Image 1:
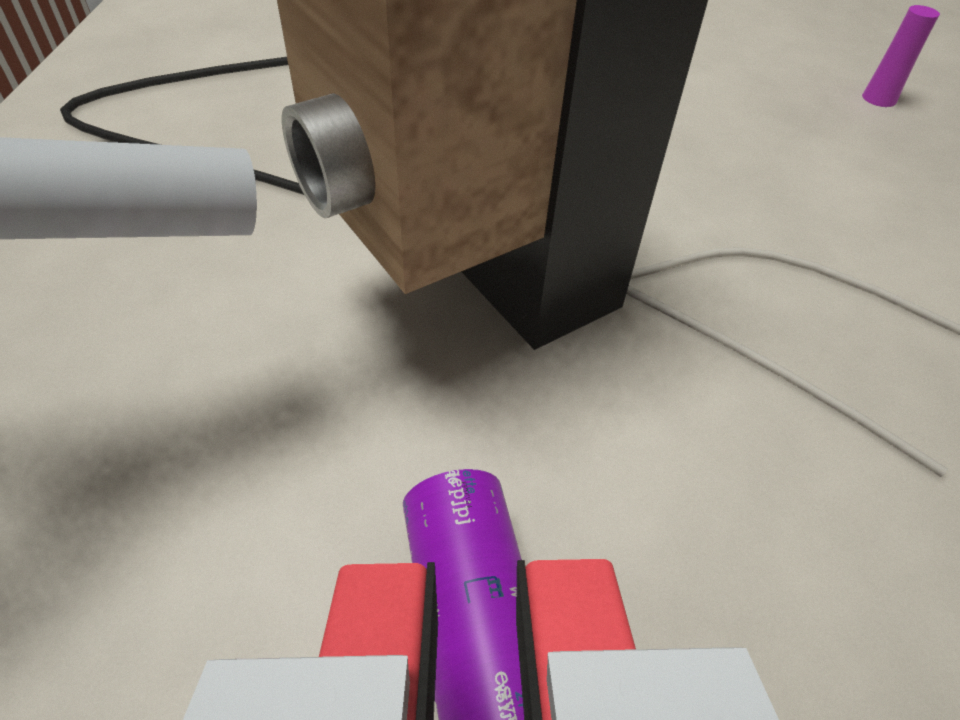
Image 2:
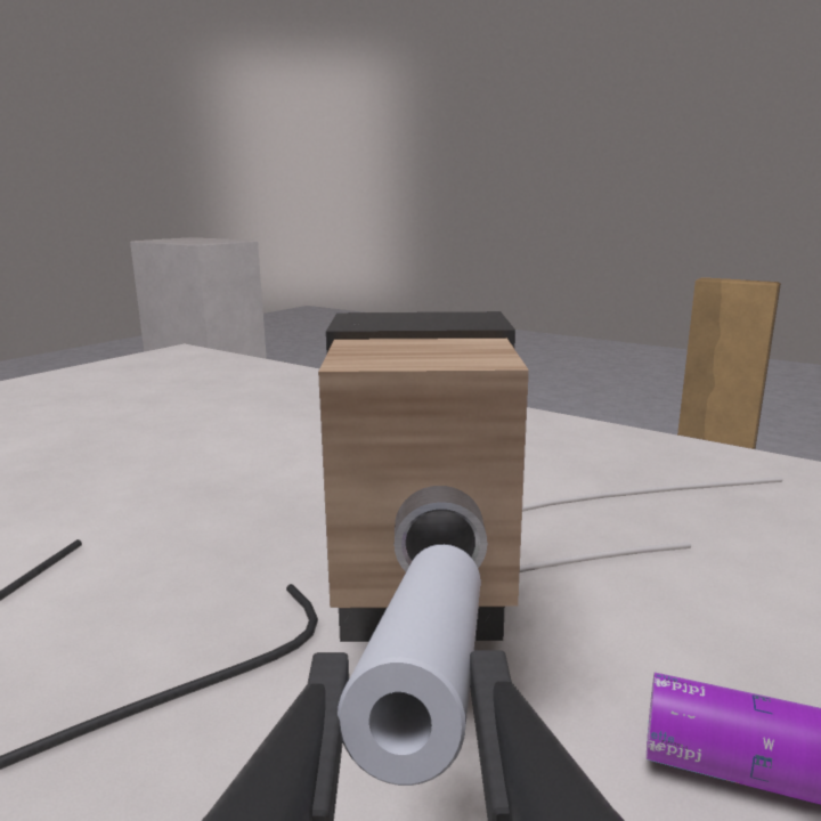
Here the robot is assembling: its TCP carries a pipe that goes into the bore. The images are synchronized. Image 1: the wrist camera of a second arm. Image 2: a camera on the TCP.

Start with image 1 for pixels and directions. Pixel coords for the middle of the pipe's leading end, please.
[246, 192]

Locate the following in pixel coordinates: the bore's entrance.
[305, 164]

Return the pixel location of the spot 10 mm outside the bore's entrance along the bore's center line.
[265, 176]

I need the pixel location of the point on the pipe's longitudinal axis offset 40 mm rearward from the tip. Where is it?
[41, 189]

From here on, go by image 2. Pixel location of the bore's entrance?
[440, 544]

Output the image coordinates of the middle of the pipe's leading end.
[443, 581]

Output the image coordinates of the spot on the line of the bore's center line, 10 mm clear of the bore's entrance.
[442, 562]

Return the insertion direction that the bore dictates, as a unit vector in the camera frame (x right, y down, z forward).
[0.00, -0.30, 0.95]

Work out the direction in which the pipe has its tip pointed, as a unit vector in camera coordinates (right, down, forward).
[0.13, -0.02, 0.99]

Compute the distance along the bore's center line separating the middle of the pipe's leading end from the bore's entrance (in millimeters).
15.2 mm

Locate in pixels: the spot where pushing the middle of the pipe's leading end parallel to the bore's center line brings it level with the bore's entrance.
[440, 552]

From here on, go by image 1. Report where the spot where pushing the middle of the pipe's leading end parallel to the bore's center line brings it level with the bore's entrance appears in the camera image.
[307, 173]

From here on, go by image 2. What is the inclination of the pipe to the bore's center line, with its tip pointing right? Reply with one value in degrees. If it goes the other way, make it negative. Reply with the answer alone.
6

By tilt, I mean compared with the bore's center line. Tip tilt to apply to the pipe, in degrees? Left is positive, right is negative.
+6°

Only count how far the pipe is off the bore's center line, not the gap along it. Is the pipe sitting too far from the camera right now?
Yes

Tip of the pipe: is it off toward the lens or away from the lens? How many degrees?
Away from the lens, 17°

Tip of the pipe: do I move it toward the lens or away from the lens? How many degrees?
Toward the lens, 17°
